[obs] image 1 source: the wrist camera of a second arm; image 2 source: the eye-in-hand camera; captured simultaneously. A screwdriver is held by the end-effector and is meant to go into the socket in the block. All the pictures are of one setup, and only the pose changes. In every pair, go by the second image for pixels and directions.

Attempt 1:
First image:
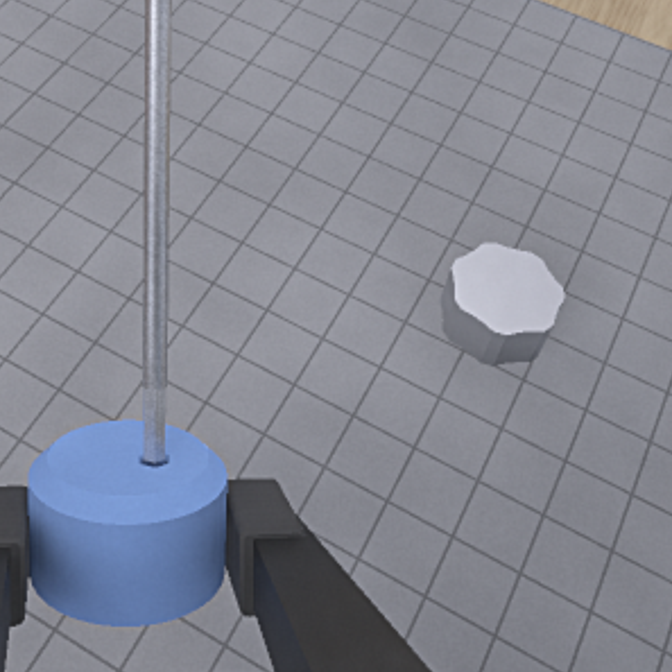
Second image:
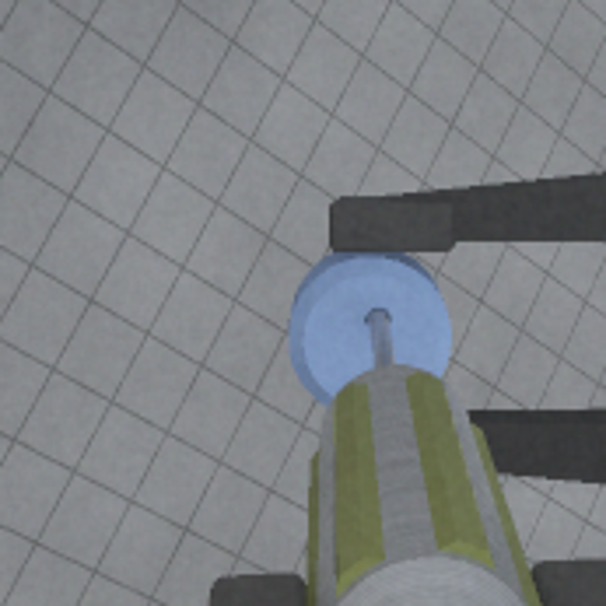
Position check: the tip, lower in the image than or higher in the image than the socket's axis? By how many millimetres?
0.0 mm

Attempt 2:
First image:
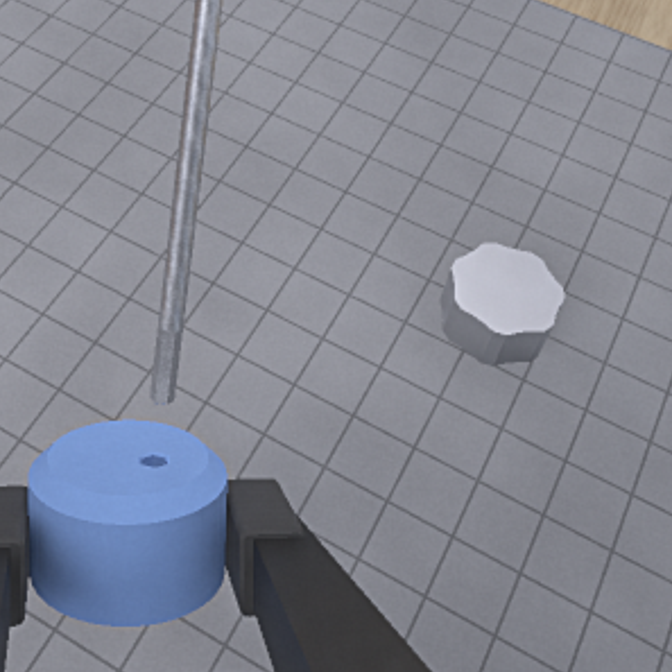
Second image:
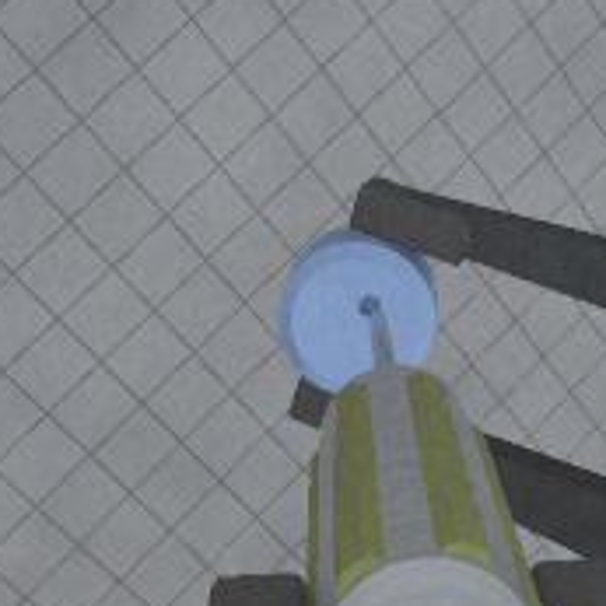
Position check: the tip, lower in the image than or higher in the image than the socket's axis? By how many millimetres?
higher, 0.2 mm

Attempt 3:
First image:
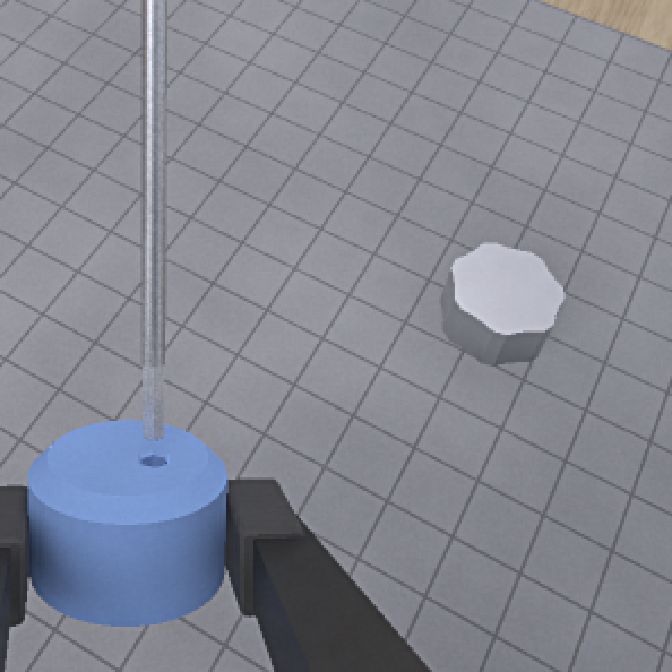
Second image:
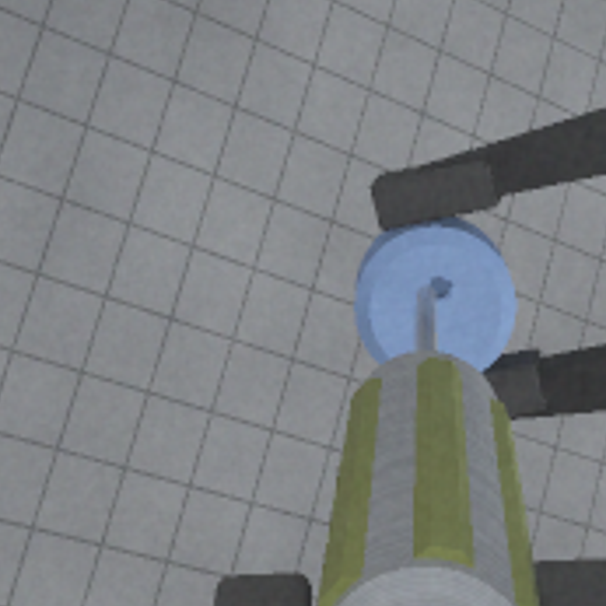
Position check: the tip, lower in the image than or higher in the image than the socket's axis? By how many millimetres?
lower, 0.5 mm
